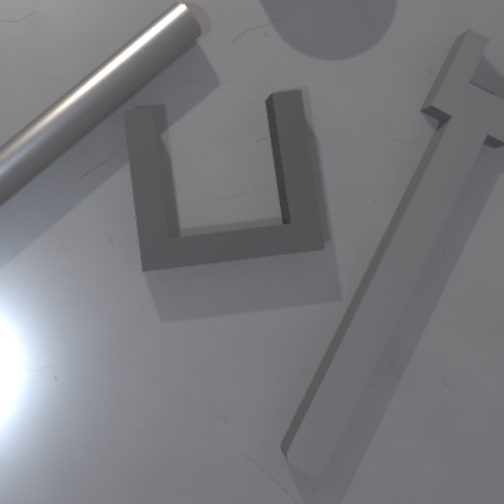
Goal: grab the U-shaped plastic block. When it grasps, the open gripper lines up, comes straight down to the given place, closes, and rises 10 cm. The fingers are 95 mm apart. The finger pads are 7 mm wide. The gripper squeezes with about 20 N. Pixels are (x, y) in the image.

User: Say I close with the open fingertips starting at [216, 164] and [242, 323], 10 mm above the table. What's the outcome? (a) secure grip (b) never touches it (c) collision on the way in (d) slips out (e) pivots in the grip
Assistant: a
